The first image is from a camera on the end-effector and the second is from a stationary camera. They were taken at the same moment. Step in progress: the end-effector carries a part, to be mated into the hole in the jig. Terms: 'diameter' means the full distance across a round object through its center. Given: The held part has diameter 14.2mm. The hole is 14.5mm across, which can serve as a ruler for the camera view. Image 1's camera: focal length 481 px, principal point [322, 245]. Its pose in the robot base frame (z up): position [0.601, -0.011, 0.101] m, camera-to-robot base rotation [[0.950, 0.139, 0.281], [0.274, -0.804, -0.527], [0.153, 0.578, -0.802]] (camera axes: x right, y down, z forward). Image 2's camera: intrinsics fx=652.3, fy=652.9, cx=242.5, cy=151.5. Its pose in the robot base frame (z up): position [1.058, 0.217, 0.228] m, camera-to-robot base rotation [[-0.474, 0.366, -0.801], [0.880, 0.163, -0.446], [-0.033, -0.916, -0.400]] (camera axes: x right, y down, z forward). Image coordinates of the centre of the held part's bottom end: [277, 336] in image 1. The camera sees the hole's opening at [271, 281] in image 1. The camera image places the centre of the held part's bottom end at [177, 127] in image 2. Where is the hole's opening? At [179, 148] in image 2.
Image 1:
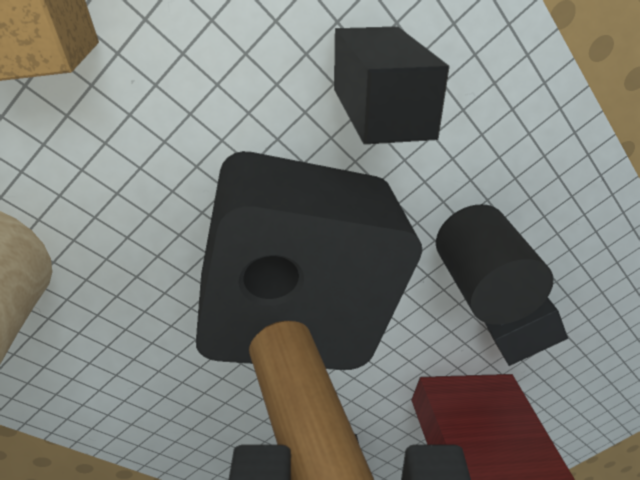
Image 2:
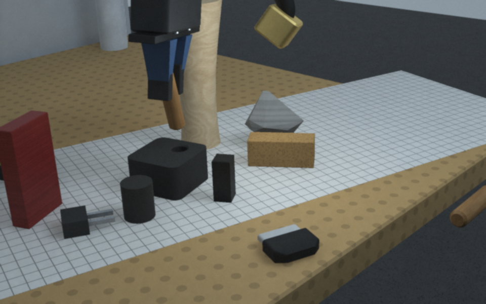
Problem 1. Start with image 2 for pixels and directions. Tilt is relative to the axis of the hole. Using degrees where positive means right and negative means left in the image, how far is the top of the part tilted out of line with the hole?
-8°
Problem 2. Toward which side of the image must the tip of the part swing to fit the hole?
Left
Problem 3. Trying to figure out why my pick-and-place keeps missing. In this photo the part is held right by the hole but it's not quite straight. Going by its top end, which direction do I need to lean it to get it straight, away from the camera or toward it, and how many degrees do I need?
Away from the camera, 9°
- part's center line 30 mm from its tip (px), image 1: [323, 459]
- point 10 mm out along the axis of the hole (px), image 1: [274, 307]
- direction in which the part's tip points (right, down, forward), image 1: [-0.34, -0.61, 0.71]
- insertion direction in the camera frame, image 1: [-0.15, -0.58, 0.80]
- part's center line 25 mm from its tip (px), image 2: [171, 102]
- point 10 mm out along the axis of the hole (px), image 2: [178, 137]
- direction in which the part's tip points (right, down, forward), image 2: [0.15, 0.82, 0.55]
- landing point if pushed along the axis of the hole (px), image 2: [179, 148]
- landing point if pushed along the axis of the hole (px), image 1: [271, 281]
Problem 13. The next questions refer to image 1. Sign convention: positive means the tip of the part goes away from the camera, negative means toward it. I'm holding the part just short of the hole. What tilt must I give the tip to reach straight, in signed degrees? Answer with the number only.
5
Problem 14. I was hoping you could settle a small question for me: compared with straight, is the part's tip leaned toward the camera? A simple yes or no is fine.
Yes
